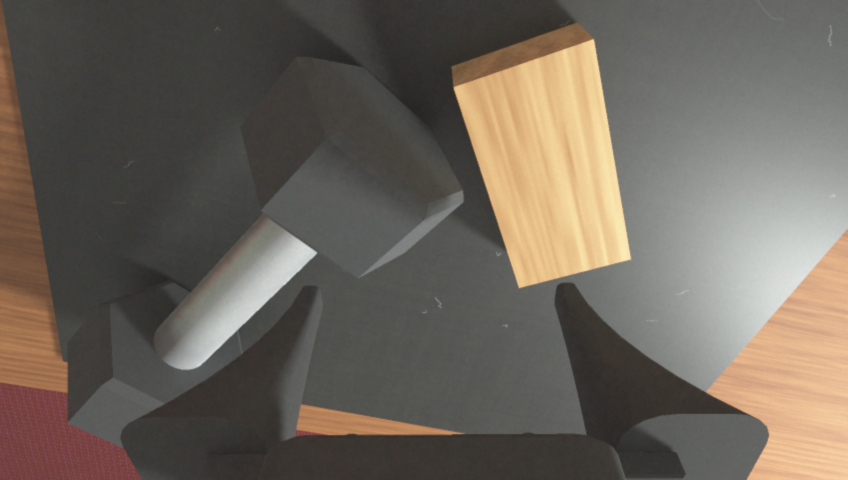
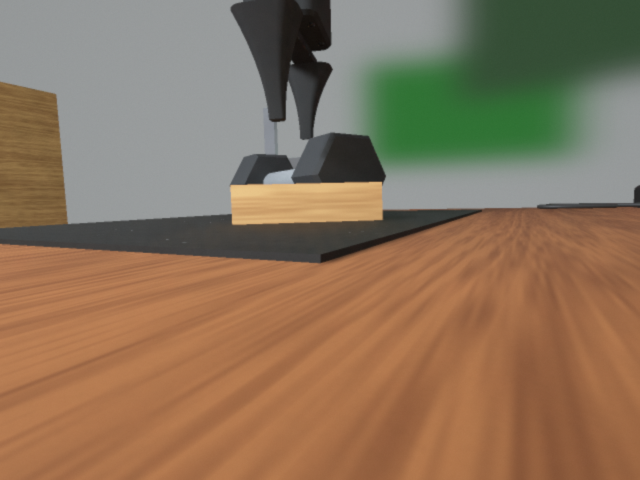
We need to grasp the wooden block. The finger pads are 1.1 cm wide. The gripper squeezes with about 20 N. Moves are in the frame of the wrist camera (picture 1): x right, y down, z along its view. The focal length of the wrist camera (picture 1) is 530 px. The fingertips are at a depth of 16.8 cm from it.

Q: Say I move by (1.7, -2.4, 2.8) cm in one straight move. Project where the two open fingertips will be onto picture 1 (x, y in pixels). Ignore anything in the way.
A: (382, 225) and (582, 222)

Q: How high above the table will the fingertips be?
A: 2.8 cm

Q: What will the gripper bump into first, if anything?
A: The dumbbell

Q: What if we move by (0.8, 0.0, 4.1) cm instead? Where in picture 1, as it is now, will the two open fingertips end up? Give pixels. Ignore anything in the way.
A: (361, 285) and (549, 283)

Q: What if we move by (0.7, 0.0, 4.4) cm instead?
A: (360, 284) and (545, 282)

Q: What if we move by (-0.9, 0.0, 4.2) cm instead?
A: (320, 285) and (507, 283)

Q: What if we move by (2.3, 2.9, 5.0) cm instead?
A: (399, 353) and (580, 352)
